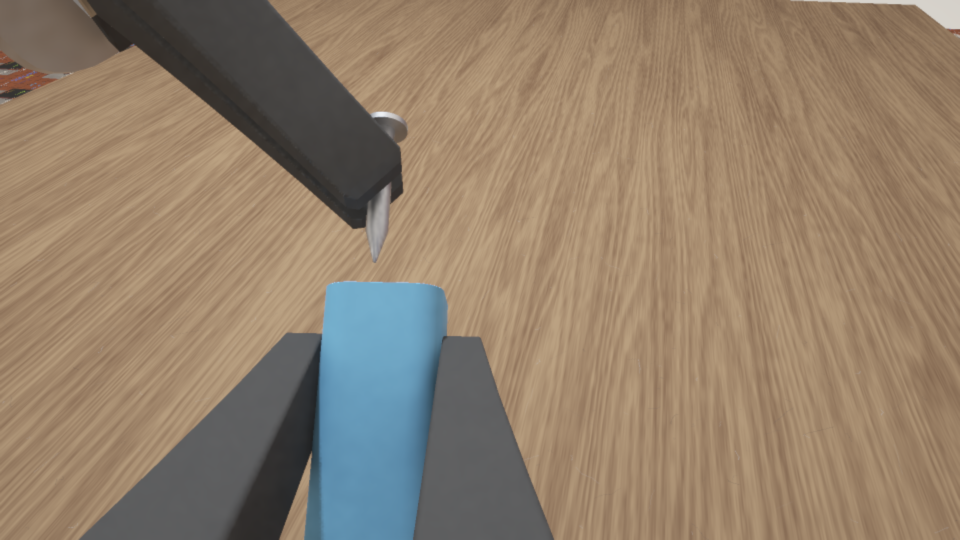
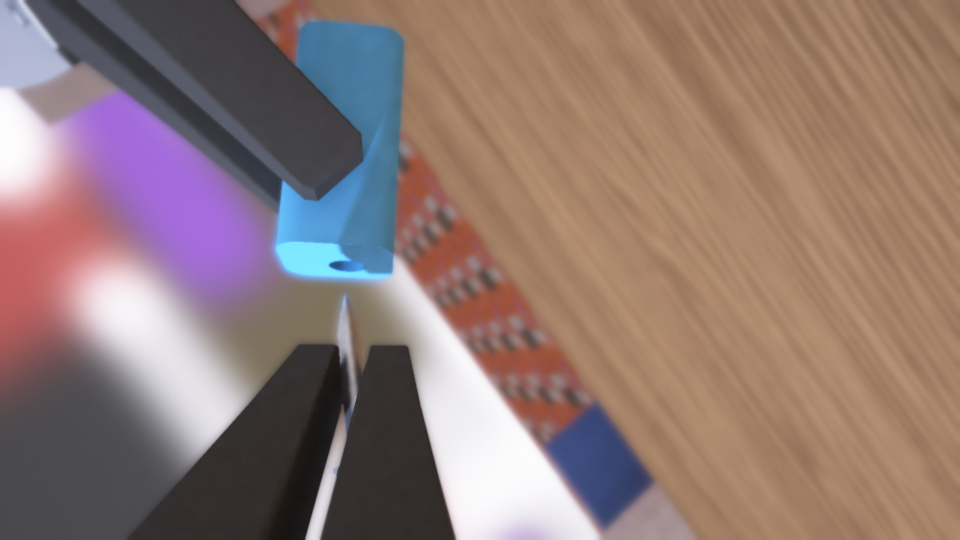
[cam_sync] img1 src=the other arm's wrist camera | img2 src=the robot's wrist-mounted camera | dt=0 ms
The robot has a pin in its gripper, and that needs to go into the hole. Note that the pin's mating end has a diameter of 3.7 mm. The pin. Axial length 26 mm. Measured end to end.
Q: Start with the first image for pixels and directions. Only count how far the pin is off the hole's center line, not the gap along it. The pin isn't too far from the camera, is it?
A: Yes, it is.
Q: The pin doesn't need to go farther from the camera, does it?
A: No, it doesn't.
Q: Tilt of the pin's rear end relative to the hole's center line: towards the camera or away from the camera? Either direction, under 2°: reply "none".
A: Away
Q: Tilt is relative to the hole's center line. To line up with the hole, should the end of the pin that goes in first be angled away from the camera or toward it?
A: away
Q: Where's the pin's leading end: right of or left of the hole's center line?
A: Left
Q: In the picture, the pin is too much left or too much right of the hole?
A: Too much left
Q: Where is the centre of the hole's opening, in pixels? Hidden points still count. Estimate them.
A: (404, 299)
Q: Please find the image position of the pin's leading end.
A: (374, 262)
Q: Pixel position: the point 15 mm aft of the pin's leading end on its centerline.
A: (380, 181)
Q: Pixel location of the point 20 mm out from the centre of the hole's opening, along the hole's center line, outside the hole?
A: (411, 180)
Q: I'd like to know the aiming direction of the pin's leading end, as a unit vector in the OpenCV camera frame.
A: [0.00, 0.91, -0.42]
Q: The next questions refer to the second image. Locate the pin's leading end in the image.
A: (345, 293)
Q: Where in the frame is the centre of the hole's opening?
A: (347, 266)
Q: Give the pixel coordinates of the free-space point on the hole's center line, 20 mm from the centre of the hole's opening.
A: (338, 389)
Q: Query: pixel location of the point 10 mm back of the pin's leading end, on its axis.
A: (351, 357)
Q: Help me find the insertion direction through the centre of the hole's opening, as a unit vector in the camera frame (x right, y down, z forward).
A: [0.01, -0.95, 0.31]
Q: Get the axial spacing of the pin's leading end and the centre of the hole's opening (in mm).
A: 6.1
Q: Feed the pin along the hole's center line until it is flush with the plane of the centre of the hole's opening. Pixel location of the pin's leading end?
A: (348, 256)
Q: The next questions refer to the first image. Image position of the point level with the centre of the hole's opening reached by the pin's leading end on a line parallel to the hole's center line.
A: (371, 299)
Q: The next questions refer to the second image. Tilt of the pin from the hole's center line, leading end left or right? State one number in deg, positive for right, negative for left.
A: -8.7
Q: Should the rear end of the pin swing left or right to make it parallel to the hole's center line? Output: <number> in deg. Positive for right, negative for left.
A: -8.7
